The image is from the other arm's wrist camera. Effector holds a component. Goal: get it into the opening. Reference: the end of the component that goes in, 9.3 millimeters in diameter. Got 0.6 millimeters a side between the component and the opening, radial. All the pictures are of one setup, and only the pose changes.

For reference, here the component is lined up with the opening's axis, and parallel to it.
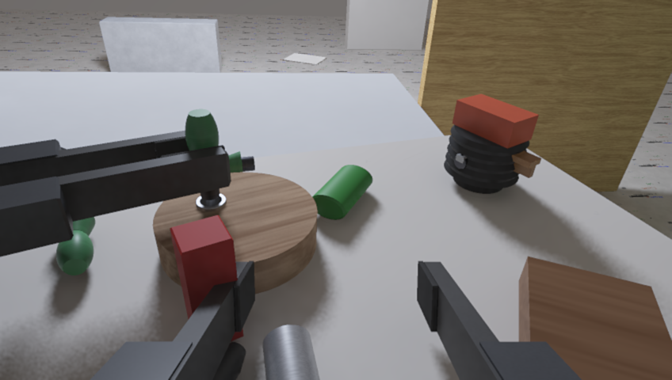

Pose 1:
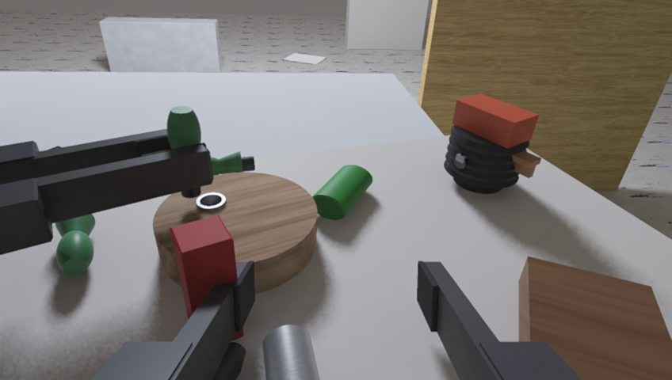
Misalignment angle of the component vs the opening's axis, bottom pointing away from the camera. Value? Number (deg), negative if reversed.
0
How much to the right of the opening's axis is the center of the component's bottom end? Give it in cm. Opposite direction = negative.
-0.86
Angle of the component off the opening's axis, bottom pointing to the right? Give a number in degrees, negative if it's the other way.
-2
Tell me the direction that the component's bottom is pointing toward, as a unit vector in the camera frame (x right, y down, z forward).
[-0.08, 0.85, 0.51]
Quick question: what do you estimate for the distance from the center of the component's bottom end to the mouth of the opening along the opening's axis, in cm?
0.41 cm

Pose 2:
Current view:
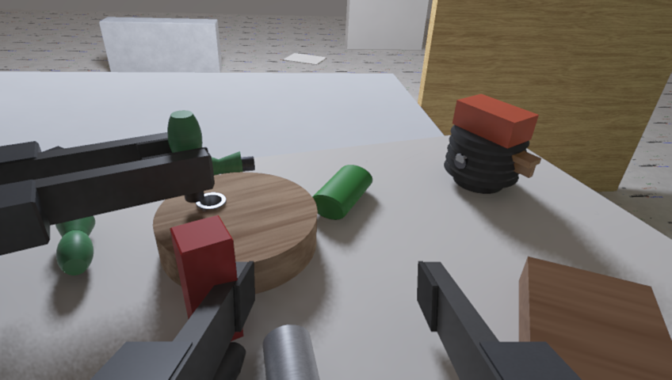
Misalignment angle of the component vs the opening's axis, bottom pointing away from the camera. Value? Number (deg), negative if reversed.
0
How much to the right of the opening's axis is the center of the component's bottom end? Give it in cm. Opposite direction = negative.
-0.73
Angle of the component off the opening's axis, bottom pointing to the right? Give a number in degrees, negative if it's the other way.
0
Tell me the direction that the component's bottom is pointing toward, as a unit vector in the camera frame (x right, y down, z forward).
[-0.04, 0.85, 0.53]
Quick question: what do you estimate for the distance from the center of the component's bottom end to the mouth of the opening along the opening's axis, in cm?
0.33 cm

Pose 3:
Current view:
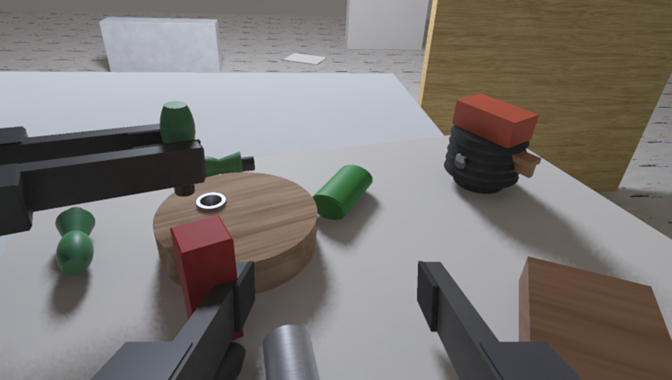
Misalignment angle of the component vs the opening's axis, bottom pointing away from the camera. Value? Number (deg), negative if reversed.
-1
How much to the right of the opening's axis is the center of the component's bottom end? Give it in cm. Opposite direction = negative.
-1.13
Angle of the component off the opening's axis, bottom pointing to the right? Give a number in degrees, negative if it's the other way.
-3
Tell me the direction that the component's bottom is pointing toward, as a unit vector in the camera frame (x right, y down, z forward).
[-0.08, 0.86, 0.50]
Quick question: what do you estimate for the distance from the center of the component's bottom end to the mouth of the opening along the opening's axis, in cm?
0.80 cm

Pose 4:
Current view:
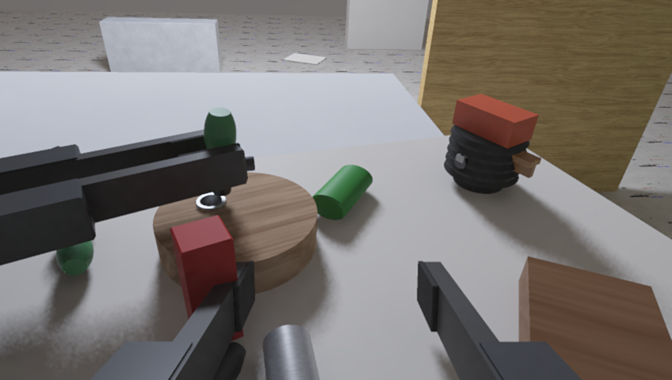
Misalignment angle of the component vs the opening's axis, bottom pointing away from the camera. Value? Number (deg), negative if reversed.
4
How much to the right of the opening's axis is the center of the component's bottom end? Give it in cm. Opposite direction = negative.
0.56
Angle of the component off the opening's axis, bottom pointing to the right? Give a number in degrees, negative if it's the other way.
-4
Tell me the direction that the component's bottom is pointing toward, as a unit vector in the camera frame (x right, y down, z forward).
[-0.14, 0.81, 0.57]
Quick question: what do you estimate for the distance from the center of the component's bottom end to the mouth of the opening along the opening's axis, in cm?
0.35 cm
